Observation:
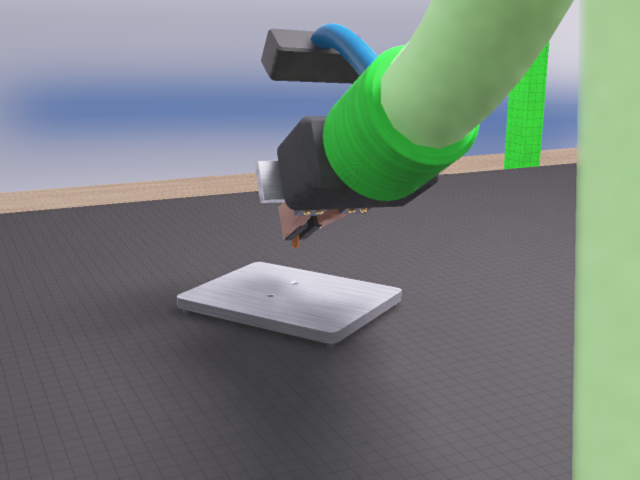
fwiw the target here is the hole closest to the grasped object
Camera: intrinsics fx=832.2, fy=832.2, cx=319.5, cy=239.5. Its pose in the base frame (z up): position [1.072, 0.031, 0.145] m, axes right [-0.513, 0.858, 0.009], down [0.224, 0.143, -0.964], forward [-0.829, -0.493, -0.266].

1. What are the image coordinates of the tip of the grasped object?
(295, 247)
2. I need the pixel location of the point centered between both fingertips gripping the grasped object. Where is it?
(292, 222)
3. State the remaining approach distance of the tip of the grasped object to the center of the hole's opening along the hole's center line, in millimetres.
24.7 mm
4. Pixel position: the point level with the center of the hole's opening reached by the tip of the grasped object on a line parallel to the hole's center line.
(295, 283)
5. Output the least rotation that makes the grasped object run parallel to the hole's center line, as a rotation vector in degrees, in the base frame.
[-2, 5, 0]
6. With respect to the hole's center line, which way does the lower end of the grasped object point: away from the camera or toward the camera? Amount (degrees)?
Unclear from this view: probably between 17.0° toward and 20.0° away. I'd look again from closer, or from another side.
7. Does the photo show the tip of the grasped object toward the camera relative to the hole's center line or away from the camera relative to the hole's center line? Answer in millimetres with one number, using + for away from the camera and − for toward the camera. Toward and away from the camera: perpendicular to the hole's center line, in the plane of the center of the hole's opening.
0.1
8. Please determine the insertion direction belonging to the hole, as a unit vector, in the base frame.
[0.00, 0.00, -1.00]
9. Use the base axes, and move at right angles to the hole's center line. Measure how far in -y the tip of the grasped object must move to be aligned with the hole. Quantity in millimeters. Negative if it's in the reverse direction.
0.1
